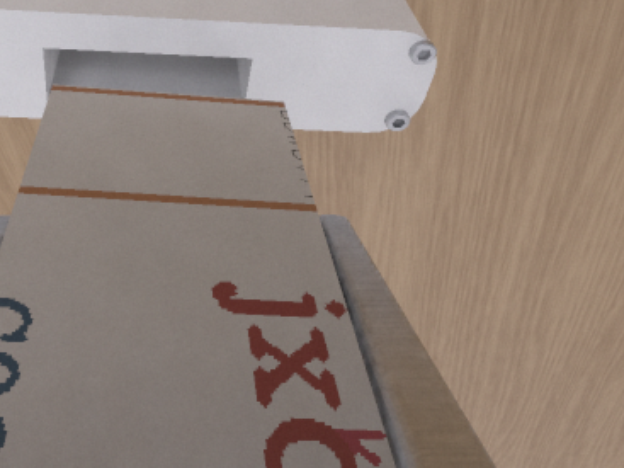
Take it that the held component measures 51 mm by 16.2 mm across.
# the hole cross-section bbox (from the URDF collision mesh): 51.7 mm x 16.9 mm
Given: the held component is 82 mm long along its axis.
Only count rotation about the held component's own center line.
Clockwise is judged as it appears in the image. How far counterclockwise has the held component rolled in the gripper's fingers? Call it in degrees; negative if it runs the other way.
-5.8
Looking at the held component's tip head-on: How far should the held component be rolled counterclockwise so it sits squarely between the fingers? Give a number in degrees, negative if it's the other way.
-5.8
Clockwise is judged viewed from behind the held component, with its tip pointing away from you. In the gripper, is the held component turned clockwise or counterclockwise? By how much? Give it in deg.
clockwise, 5.8 degrees
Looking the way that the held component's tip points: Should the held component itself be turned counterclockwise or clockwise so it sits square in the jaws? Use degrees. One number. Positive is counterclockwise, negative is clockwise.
+5.8
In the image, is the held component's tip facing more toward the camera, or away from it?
away
